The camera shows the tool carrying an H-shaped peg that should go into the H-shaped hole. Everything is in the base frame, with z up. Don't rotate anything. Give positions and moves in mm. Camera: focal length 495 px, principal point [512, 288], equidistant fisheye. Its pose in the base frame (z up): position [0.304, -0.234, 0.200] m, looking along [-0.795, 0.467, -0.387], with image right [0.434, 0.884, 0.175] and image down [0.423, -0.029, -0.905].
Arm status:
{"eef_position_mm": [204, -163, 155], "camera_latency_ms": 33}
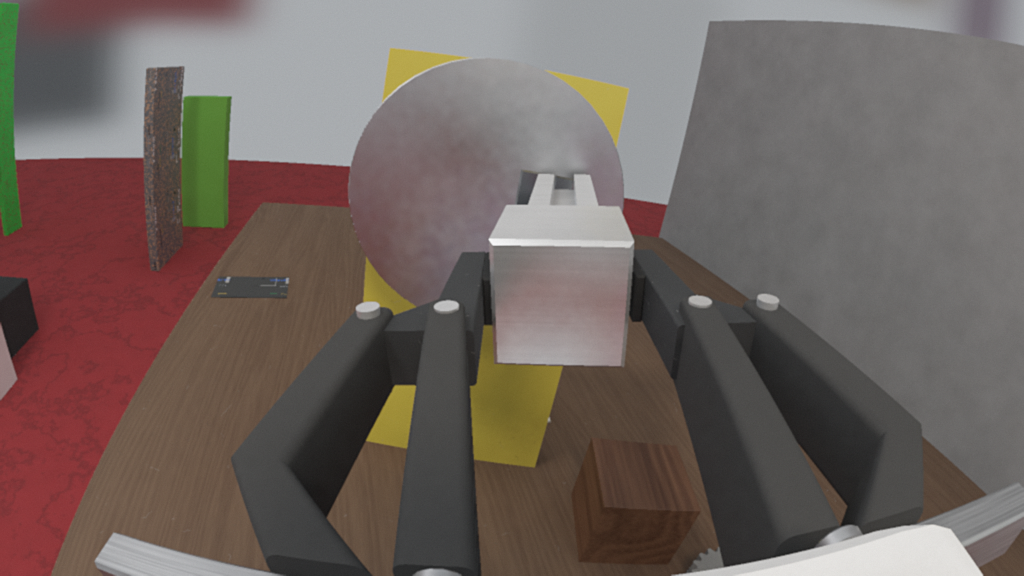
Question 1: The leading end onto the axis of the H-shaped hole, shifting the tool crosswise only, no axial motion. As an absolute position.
[200, -170, 152]

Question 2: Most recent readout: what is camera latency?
33 ms

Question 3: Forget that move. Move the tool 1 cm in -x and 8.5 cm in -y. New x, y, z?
[194, -248, 155]
